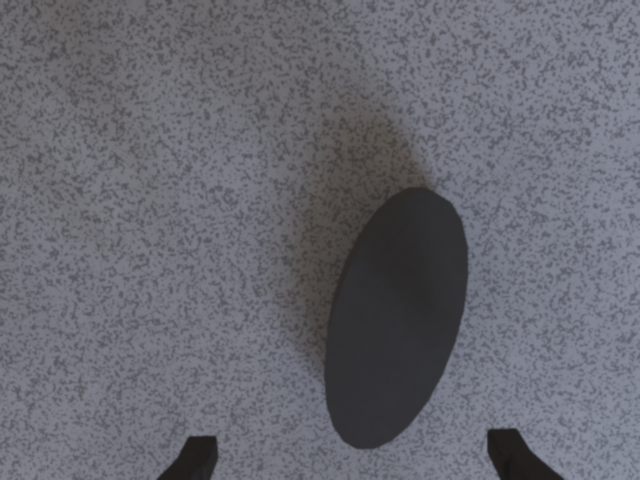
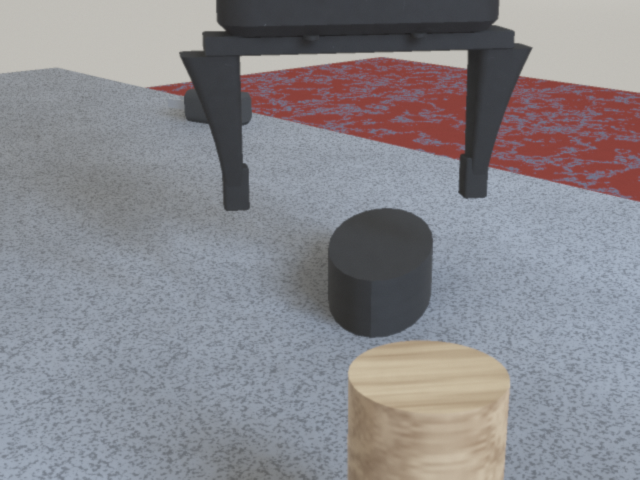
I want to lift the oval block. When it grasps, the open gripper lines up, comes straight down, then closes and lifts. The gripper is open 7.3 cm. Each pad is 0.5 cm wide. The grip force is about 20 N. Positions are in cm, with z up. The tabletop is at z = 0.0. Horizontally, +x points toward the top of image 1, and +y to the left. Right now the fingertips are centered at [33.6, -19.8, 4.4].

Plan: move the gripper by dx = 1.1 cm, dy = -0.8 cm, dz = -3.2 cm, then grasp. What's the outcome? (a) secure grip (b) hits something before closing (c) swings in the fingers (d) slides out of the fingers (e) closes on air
a

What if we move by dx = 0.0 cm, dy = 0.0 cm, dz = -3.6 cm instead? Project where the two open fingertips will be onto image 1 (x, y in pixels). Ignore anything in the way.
[241, 389] and [458, 383]

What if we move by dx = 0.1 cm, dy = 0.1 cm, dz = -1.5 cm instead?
[226, 416] and [469, 410]
